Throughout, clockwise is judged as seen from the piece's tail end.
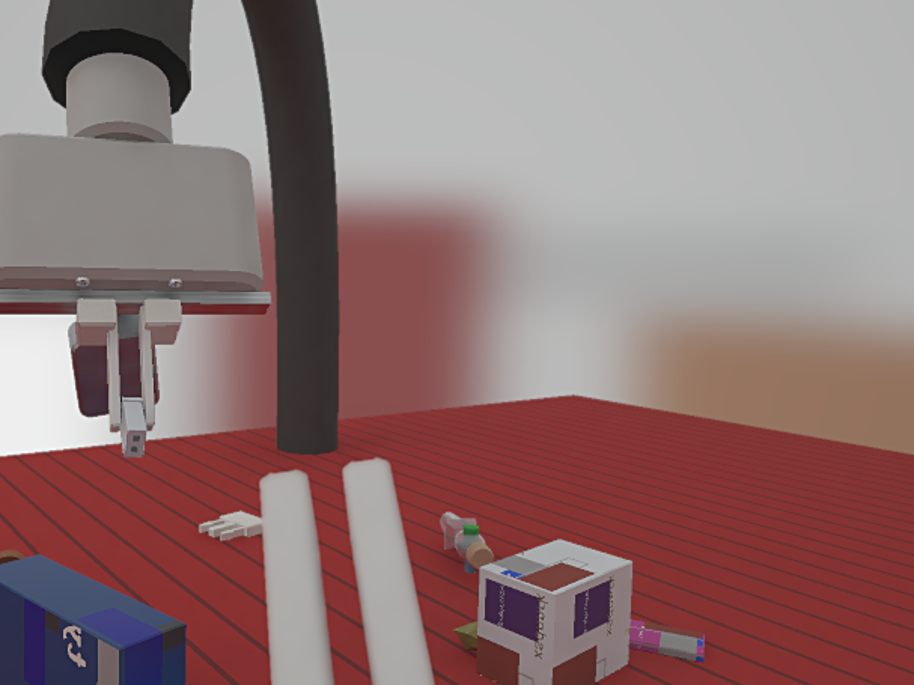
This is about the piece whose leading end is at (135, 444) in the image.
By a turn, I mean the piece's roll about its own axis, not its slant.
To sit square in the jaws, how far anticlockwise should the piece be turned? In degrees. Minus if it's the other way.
-5
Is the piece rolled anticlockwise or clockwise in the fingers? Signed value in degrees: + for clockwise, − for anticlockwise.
-5
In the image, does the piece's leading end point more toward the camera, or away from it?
Toward
